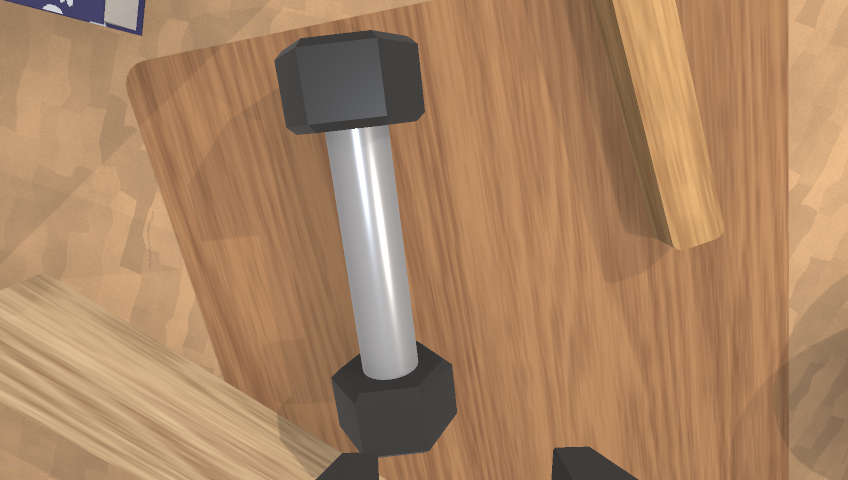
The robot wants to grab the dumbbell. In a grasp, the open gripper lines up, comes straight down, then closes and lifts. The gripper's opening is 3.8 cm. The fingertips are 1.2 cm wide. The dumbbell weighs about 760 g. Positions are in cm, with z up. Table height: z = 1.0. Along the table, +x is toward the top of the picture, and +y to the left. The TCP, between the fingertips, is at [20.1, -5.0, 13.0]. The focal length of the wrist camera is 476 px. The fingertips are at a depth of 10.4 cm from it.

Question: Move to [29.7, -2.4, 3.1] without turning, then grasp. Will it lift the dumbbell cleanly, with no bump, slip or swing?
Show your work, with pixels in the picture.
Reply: Open fingertips: [321, 60] and [424, 59]
Their height above the table: 2.1 cm
Way in: a finger hits the dumbbell at [298, 67].
Answer: No
